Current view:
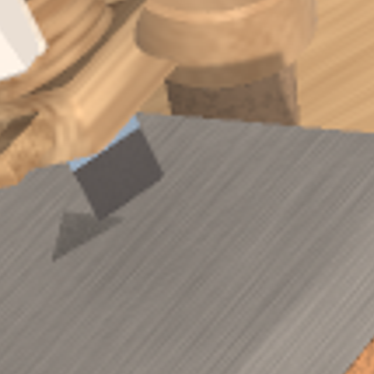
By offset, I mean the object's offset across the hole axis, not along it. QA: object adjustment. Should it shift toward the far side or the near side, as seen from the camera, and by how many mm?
Far side, 12.6 mm

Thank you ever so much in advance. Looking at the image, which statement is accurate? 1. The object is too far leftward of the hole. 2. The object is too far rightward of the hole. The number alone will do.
2

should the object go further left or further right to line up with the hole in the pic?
further left

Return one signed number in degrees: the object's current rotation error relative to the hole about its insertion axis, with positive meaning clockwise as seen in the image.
-13

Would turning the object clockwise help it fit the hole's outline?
Yes.

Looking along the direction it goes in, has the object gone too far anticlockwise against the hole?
Yes

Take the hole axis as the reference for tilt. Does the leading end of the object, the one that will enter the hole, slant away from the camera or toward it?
toward

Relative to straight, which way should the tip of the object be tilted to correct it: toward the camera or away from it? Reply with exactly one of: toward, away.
away

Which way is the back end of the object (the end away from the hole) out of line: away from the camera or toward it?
Away from the camera
